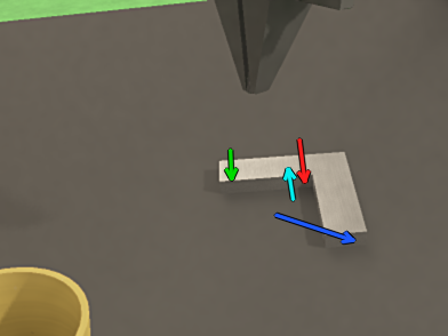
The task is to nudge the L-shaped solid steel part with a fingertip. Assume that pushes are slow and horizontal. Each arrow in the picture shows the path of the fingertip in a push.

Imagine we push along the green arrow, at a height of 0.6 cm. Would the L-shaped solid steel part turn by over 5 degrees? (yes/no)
yes
